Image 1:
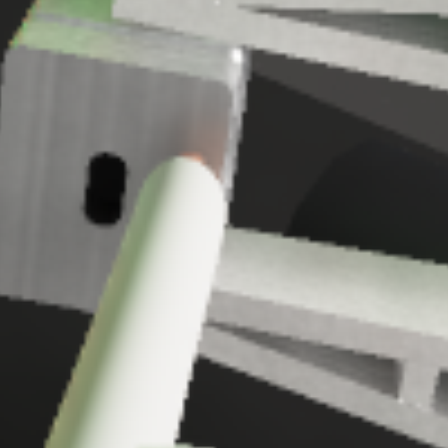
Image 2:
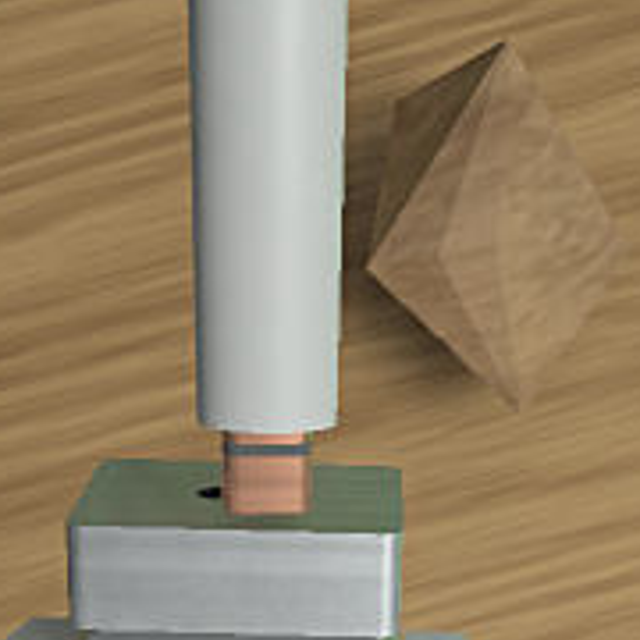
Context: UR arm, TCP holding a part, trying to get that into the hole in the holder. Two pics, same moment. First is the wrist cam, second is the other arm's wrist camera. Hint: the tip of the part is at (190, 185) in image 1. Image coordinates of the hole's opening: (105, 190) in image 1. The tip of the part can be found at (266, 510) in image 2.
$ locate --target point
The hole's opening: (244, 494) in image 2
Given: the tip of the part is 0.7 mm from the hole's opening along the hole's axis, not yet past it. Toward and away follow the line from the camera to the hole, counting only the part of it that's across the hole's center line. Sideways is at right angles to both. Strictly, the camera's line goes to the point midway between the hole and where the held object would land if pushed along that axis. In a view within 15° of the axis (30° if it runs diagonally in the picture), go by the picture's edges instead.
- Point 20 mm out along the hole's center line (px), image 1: (63, 299)
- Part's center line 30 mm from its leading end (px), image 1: (138, 358)
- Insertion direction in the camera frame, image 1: [0.03, -0.49, 0.87]
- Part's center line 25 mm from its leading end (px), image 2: (267, 46)
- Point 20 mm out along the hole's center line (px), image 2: (243, 147)
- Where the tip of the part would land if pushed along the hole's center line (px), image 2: (266, 521)
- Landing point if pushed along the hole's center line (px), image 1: (191, 182)
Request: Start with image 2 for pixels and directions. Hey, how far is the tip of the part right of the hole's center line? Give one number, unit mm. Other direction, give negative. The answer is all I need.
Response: 1.3
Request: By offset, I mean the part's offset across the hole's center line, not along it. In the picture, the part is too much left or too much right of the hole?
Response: Too much right
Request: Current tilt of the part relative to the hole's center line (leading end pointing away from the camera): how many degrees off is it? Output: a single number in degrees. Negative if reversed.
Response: 0
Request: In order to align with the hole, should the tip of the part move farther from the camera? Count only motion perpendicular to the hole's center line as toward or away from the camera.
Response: Yes
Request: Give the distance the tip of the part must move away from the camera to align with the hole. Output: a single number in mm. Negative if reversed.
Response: 6.1
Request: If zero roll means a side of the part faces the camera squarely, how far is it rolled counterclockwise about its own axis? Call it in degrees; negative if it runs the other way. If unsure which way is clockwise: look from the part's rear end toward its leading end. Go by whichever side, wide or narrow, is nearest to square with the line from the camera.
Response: 4
